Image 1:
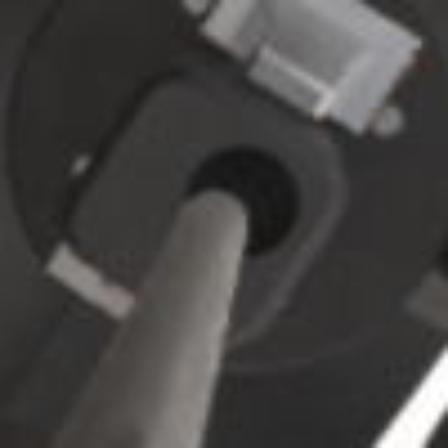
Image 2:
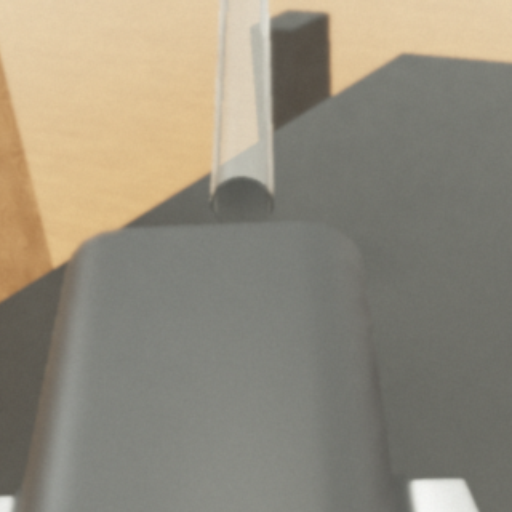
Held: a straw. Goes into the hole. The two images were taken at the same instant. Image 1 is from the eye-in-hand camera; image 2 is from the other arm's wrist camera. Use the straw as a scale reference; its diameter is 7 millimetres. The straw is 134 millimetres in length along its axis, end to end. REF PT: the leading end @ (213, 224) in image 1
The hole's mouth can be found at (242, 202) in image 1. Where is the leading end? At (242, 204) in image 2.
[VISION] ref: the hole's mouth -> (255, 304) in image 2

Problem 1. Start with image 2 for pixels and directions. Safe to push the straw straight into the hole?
Yes. It's lined up and straight, so guide it straight in.
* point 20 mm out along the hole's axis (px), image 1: (235, 224)
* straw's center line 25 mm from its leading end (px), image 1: (200, 258)
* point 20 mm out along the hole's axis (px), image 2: (253, 183)
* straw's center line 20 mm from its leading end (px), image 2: (243, 109)
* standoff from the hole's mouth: 19.1 mm
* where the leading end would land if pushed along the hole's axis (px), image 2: (242, 320)
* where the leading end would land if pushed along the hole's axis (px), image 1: (221, 203)
